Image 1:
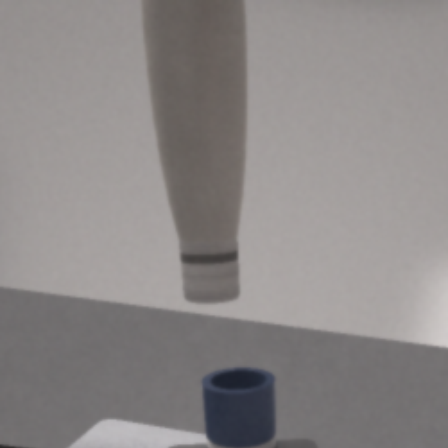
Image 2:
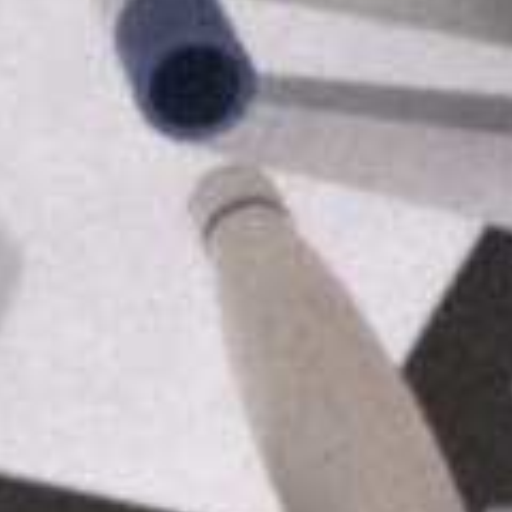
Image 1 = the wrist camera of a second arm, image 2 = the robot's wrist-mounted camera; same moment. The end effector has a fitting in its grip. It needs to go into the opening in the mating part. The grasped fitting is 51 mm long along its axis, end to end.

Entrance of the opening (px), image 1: x=238, y=379
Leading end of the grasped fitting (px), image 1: x=212, y=297
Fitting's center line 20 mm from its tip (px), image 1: x=202, y=140
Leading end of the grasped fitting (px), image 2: x=231, y=199
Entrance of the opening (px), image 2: x=196, y=87
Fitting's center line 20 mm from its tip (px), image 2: x=298, y=346
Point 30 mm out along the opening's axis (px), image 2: x=290, y=289
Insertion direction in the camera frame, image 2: [-0.36, -0.71, 0.61]
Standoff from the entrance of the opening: 13.0 mm
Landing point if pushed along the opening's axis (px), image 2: x=195, y=119
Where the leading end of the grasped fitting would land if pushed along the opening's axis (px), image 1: x=217, y=382

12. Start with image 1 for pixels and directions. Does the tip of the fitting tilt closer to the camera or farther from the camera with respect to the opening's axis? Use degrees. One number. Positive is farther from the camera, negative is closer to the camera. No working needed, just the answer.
0

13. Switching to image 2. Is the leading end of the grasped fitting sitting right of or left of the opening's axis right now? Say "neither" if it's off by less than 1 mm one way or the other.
Left

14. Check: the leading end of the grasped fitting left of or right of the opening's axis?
Left
